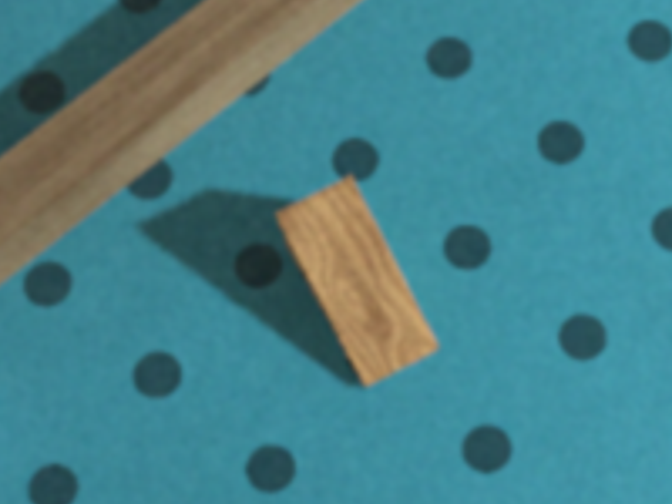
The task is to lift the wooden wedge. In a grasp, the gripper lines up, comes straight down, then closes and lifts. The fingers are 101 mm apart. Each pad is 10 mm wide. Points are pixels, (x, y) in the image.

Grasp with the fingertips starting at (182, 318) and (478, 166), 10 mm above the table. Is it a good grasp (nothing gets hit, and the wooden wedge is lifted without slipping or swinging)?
Yes
